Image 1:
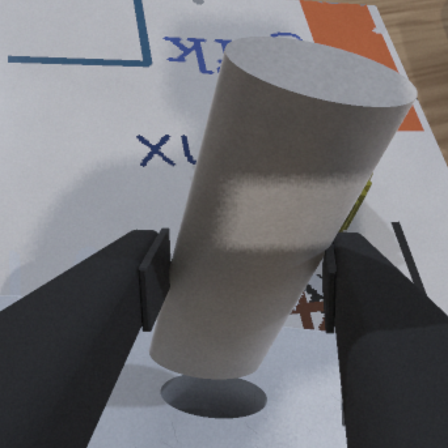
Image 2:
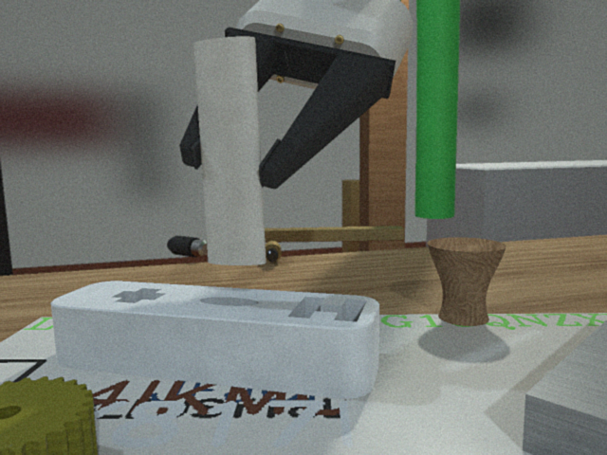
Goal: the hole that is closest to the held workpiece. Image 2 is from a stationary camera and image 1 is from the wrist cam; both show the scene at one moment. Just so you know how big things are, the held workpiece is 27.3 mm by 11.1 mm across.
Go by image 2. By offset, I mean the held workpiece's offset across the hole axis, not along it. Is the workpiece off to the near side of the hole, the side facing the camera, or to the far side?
near
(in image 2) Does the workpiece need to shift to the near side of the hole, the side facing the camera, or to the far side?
far
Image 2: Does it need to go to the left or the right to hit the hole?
left
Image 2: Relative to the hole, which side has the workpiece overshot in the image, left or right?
Right
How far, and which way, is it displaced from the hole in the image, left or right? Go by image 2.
4.2 mm right
